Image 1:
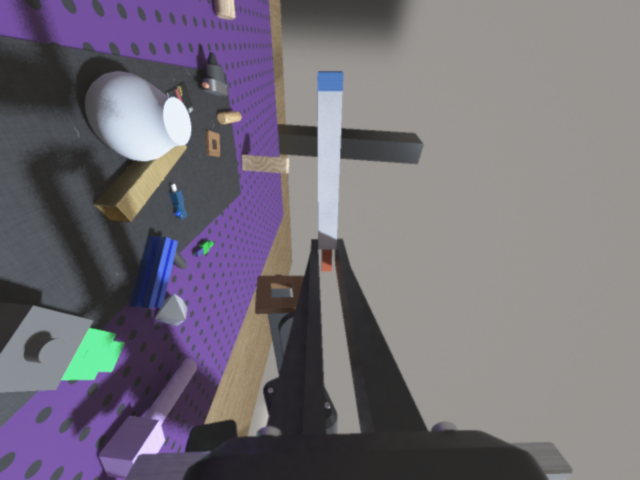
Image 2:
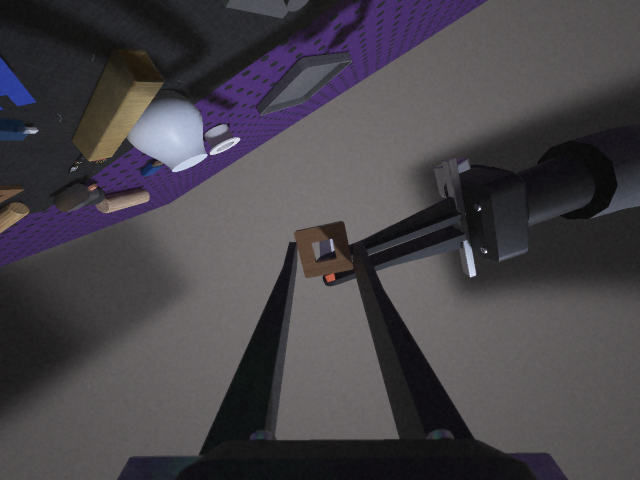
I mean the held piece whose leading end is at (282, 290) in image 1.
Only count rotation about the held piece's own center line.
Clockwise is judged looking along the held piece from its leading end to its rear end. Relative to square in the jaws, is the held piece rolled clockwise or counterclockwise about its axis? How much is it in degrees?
14° clockwise
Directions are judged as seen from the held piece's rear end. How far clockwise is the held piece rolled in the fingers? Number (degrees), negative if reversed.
-14
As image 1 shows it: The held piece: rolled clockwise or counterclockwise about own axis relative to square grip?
Clockwise
